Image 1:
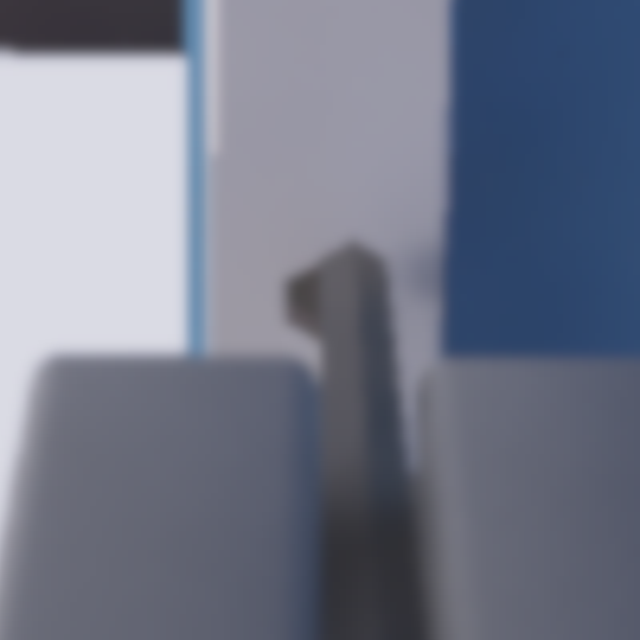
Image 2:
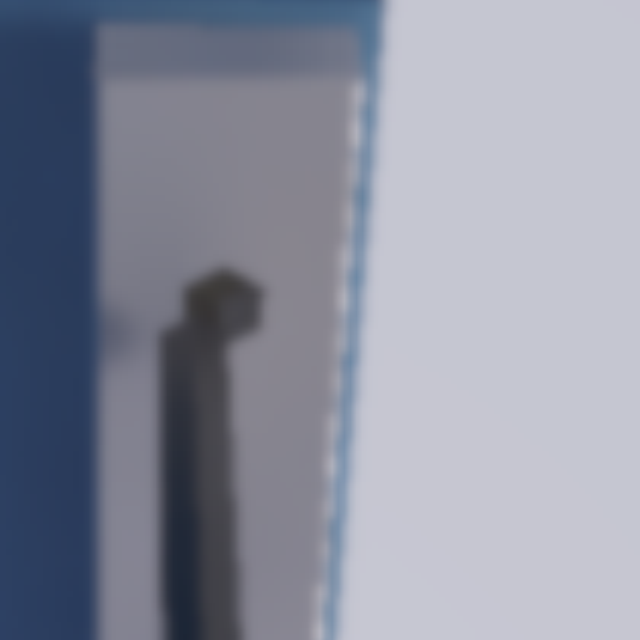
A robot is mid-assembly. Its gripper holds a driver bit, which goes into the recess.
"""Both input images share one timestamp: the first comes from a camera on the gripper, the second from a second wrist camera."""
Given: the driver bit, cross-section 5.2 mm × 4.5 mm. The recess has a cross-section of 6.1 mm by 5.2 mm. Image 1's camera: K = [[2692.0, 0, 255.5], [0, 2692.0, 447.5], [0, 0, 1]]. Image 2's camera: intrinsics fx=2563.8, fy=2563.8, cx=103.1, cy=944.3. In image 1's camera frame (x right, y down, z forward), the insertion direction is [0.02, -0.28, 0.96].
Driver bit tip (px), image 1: x=353, y=276
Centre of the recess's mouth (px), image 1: x=323, y=301
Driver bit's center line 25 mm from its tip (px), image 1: x=357, y=366
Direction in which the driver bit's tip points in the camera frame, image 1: [0.02, -0.28, 0.96]
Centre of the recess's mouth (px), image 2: x=223, y=308
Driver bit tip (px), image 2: x=192, y=347
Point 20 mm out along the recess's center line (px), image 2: x=229, y=473
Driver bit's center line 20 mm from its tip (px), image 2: x=197, y=517
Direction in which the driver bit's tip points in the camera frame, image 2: [0.01, -0.68, 0.73]
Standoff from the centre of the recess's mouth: 1.4 mm
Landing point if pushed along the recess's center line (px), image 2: x=192, y=336
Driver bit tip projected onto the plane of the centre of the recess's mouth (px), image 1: x=352, y=271
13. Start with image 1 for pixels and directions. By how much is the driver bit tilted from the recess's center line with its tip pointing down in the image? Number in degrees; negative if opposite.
0
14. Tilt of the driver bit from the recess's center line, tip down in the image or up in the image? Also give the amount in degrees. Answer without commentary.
0°
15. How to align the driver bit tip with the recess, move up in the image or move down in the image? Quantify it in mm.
Down, 2.1 mm
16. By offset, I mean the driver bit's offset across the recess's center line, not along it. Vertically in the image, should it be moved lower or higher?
Lower
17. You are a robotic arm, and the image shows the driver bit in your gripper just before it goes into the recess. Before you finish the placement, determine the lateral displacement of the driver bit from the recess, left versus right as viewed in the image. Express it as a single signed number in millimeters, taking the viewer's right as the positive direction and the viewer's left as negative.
+2.0 mm
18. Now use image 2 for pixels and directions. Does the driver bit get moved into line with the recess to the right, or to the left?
right
